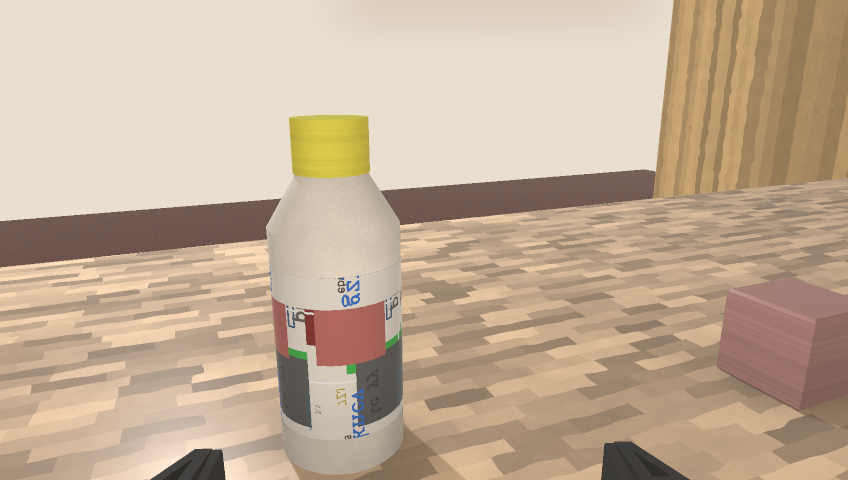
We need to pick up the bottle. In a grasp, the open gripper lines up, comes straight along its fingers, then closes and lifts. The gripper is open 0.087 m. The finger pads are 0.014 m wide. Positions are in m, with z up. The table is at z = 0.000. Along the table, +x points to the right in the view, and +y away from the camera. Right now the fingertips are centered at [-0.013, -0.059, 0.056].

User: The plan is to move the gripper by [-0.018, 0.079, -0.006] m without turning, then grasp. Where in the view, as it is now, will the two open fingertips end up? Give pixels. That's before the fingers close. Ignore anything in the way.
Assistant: [250, 344] and [487, 340]

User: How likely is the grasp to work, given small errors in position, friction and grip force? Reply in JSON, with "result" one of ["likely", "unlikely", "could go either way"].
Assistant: {"result": "unlikely"}
